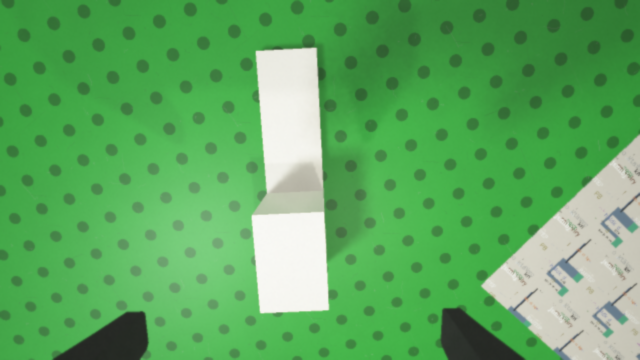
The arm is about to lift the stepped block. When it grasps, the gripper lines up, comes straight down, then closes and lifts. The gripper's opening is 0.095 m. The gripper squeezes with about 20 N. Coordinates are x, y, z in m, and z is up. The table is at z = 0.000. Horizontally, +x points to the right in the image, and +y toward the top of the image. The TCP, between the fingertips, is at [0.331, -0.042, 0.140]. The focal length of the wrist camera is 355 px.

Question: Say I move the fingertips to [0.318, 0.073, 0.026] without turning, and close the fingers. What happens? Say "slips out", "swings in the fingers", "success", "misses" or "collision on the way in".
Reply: misses

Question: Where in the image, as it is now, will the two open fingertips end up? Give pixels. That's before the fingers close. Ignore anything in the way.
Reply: [201, 31] and [364, 28]

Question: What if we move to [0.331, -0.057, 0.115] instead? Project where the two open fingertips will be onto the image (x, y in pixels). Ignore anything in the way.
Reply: [181, 323] and [417, 320]

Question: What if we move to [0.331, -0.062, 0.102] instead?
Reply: [193, 317] and [409, 315]

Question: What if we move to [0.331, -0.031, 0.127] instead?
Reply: [162, 278] and [430, 275]
